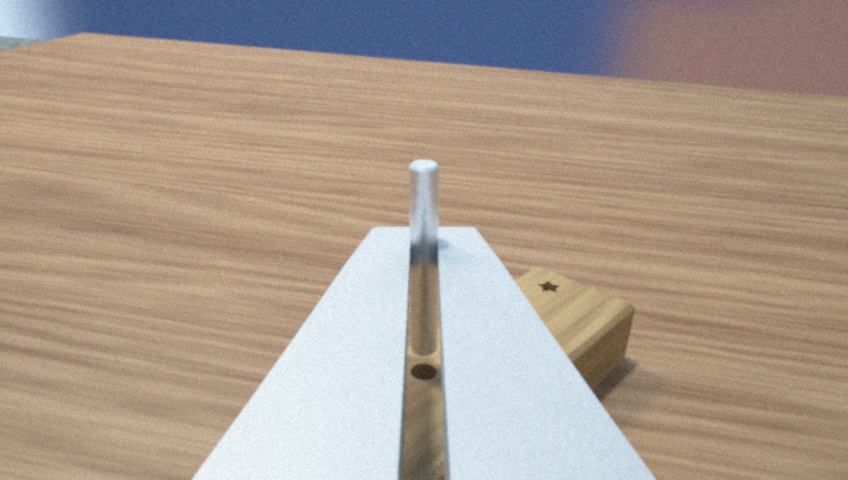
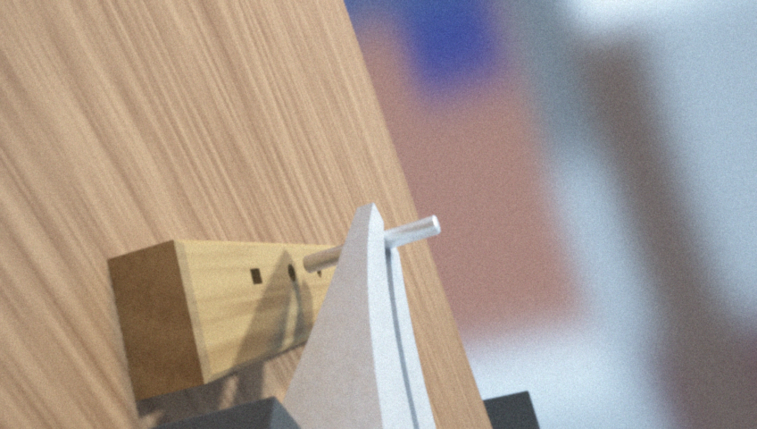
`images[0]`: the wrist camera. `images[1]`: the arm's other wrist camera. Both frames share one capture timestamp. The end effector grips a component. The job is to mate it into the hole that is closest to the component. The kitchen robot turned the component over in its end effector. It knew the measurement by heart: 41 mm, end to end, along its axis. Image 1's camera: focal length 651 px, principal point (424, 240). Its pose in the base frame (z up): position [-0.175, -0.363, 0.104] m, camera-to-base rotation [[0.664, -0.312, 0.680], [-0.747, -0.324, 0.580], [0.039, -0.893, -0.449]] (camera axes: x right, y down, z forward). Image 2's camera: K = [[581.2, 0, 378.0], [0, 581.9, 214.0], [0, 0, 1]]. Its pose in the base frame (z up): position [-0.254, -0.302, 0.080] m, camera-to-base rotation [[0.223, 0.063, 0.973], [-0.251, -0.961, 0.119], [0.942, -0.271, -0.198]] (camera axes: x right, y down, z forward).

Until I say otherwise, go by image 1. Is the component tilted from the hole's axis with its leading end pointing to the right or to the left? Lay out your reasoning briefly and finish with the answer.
Leading end at (423, 349)
30 mm back along its center line: (423, 219)
If it were straight, that would be at (430, 219)
The difference has a component of 6.2 px to the left
At about 5.29 px/mm, that's 6.2 / 5.29 = 1.2 mm
Its back end leans asin(1.2 / 30) = 2° that way, so its leading end points to the right
So: Right

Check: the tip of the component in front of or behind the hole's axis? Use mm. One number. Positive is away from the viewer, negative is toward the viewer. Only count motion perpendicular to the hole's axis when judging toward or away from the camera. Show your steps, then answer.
Image 1: leading end at (423, 349), hole at (423, 371)
Image 2: leading end at (306, 265), hole at (291, 272)
Let g be the gap along the axis, d the offset away from image 1's camera, and s the offset to the right in image 1
s ≈ -0.2 mm
In image 1 it looks 4.5 mm out along the axis: 0.79 g + 0.62 d = 4.5
In image 2 it looks -1.1 mm across the axis (down is positive): -0.59 d + 0.81 s = -1.1
Solving: g = 4.4 mm, d = 1.6 mm
So: 1.6

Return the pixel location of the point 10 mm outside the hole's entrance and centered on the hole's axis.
(425, 332)

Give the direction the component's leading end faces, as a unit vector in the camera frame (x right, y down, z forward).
[0.00, 0.89, 0.45]

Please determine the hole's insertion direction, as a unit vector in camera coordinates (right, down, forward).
[-0.04, 0.89, 0.45]

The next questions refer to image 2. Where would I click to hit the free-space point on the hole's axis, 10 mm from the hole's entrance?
(322, 264)

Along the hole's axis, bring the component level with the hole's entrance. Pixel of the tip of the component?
(292, 269)

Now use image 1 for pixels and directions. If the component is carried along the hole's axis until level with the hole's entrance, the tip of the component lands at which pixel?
(423, 367)

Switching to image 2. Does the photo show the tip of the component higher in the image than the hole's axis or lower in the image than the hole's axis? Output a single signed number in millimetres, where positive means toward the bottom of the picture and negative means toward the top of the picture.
-1.1

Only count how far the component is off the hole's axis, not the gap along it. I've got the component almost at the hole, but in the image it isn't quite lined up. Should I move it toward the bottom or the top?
bottom

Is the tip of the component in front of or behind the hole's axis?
Behind

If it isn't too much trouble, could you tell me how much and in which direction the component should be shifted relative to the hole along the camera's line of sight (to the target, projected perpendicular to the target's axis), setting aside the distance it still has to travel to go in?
1.1 mm toward the camera

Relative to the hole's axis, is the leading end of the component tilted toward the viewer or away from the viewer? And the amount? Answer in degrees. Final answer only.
Away, 1°
